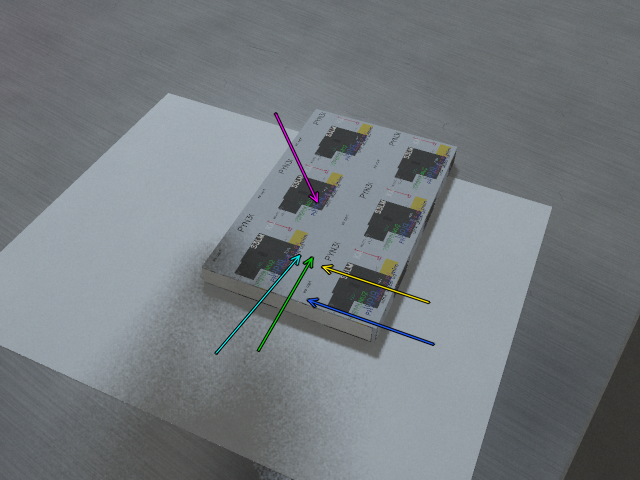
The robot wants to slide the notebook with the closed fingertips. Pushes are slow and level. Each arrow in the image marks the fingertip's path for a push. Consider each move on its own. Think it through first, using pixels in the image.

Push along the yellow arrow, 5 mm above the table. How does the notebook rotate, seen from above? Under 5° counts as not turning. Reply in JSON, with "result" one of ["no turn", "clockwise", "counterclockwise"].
Center of mass: (340, 209)
Path: (428, 302) to (323, 267)
Looking along the push, its line passes 43 mm left of the center of mass.
Pushing on the left turns it clockwise.
Answer: {"result": "clockwise"}

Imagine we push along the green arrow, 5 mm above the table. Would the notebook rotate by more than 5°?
Center of mass: (340, 209)
Path: (258, 350) to (311, 258)
Looking along the push, its line passes 1 mm left of the center of mass.
That leaves almost no lever to turn it.
Answer: No

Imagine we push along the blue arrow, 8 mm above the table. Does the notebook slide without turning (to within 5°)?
Center of mass: (340, 209)
Path: (433, 344) to (308, 300)
Looking along the push, its line passes 68 mm left of the center of mass.
Pushing on the left turns it clockwise.
Answer: No.
